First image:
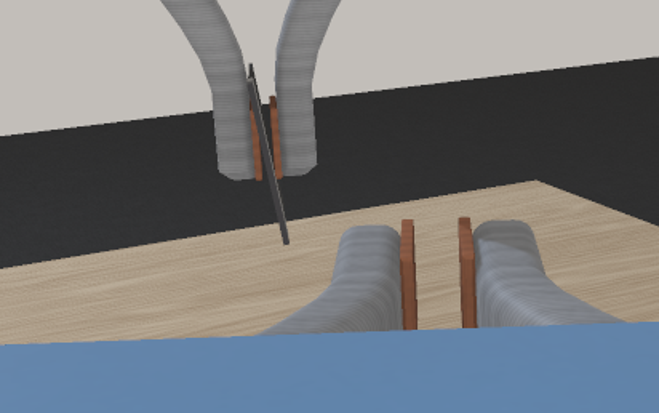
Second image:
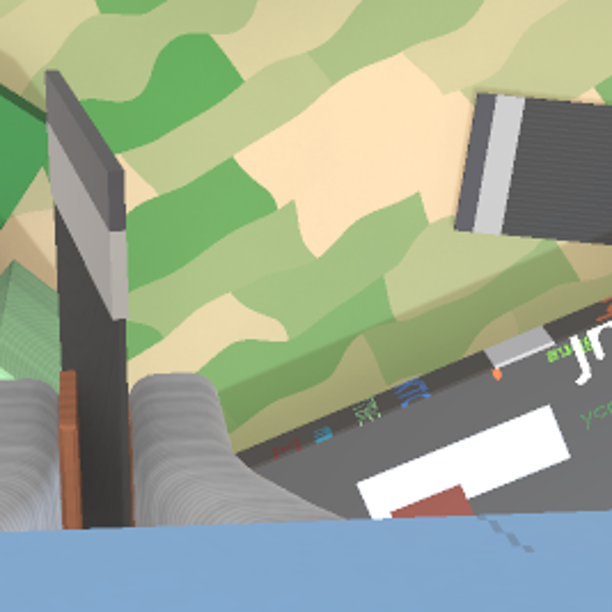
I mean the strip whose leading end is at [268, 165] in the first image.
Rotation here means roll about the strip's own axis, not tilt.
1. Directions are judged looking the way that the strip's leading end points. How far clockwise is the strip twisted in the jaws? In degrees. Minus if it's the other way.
8
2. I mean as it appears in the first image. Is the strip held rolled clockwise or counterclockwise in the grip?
Counterclockwise
